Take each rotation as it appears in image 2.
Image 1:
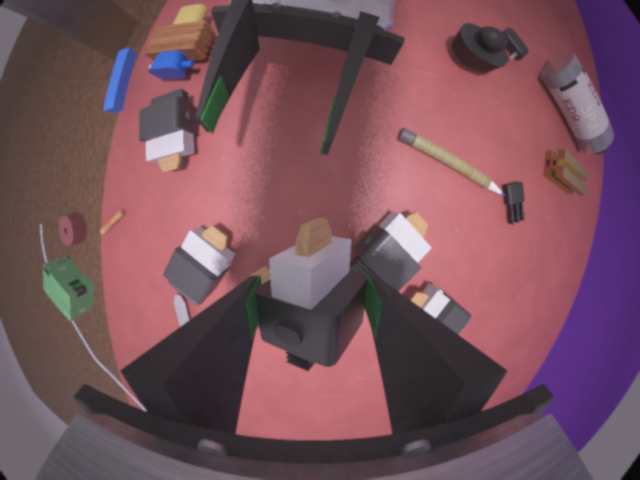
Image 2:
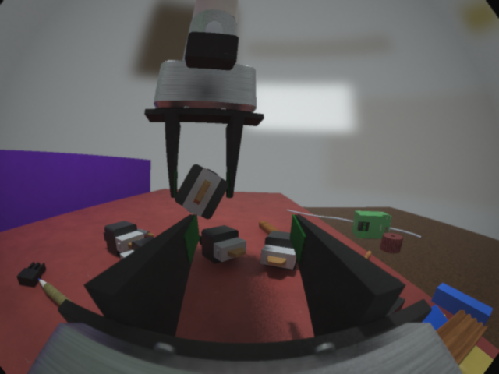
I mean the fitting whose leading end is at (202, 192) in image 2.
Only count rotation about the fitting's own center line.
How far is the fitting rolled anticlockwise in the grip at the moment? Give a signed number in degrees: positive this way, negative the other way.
-29

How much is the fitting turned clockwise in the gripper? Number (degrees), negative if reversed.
29
